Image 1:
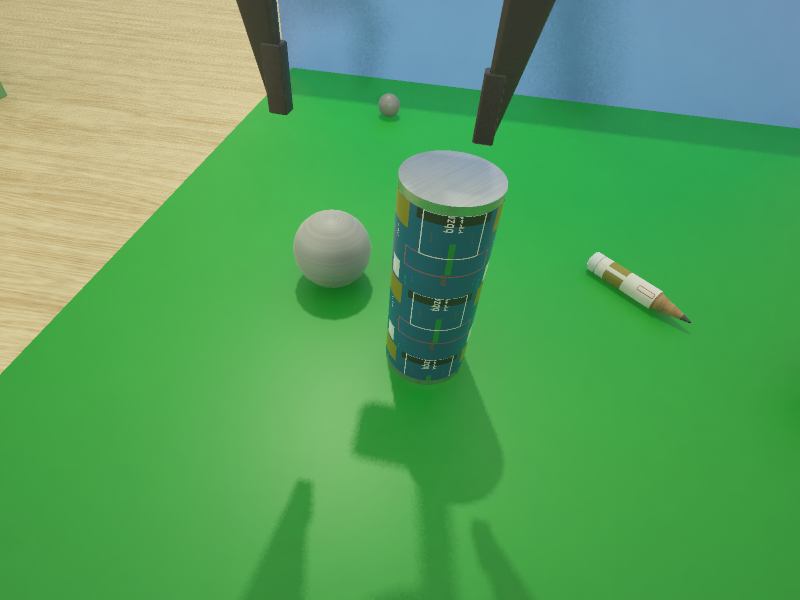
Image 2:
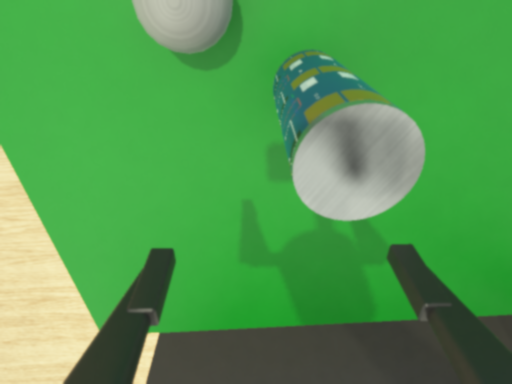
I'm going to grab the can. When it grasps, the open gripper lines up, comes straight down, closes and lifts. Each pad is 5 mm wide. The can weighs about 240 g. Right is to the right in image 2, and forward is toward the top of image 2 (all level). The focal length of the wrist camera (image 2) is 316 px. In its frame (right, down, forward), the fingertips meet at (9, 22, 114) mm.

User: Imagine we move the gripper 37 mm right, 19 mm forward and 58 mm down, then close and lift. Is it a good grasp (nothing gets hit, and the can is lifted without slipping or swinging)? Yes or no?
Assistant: Yes
